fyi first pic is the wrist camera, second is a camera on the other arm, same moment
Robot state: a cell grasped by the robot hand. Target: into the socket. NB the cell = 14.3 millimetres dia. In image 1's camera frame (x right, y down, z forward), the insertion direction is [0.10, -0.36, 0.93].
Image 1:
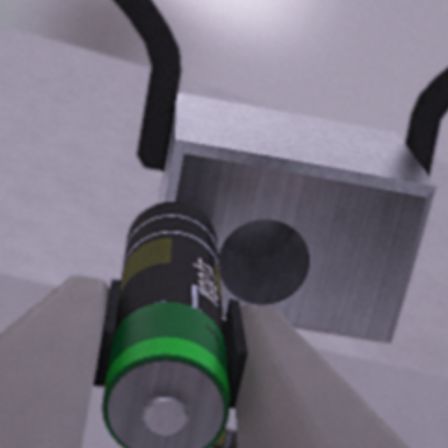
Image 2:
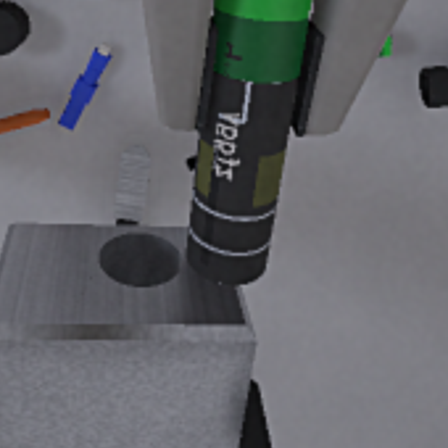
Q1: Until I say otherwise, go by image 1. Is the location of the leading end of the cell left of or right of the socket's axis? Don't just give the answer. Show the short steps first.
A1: Tip at [172, 243], socket at [264, 262]
Gap along the axis ≈ 0.9 mm
Pushed straight in, it lands at [172, 241]
Its miss has a component of 89.9 px left
Scale that way ≈ 6.29 px/mm
Offset = 89.9 / 6.29 = 14.3 mm
Answer: left
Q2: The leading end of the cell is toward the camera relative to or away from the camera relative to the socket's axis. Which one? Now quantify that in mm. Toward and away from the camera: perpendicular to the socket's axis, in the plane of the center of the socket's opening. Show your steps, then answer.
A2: Image 1: tip at [172, 243], socket at [264, 262]
Image 2: tip at [225, 259], socket at [140, 258]
Let g be the gap along the axis, d the offset away from image 1's camera, and s the offset to the right in image 1
s ≈ -14.3 mm
In image 1 it looks -5.7 mm out along the axis: 0.4 g + 0.91 d + 0.1 s = -5.7
In image 2 it looks 0.9 mm out along the axis: 0.79 g + 0.58 d - 0.22 s = 0.9
Solving: g = 0.9 mm, d = -5.1 mm
Answer: toward, 5.1 mm
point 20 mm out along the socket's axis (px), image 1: [274, 318]
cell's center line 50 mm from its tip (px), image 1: [165, 411]
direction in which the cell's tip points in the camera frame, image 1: [0.10, -0.36, 0.93]
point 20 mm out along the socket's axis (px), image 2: [148, 158]
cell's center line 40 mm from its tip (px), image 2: [255, 45]
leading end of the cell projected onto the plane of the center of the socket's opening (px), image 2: [225, 263]
